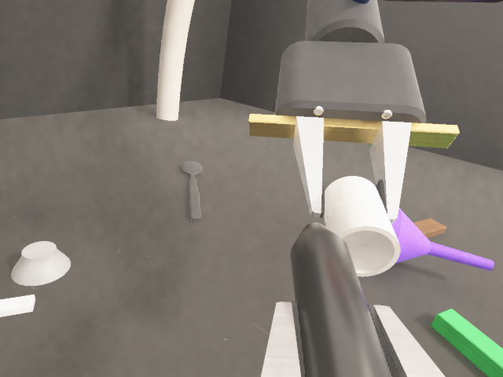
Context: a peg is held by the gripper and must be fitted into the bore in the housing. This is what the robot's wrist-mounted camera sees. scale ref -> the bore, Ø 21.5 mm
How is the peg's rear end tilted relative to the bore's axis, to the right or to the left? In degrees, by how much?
Right, 5°
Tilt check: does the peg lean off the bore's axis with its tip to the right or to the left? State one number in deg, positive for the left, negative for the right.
5
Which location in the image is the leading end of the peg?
(314, 231)
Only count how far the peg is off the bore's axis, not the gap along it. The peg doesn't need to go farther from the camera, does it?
Yes, it does.
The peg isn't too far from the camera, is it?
No, it isn't.
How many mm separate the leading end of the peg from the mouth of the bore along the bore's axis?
1.2 mm
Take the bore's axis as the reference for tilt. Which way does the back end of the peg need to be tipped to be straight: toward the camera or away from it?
The back end needs to be tipped toward the camera.
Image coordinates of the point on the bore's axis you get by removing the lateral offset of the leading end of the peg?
(364, 255)
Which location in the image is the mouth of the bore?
(363, 252)
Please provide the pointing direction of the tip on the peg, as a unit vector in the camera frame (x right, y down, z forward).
[0.03, -0.53, 0.85]
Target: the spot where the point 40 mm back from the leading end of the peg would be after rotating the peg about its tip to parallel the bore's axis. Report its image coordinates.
(321, 334)
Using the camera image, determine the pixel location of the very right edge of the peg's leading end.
(325, 229)
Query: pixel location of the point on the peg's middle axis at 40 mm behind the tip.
(337, 336)
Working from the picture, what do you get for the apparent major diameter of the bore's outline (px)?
60 px
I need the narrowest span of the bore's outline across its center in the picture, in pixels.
42 px
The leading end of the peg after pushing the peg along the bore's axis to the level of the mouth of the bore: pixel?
(313, 229)
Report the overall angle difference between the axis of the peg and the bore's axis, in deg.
6°
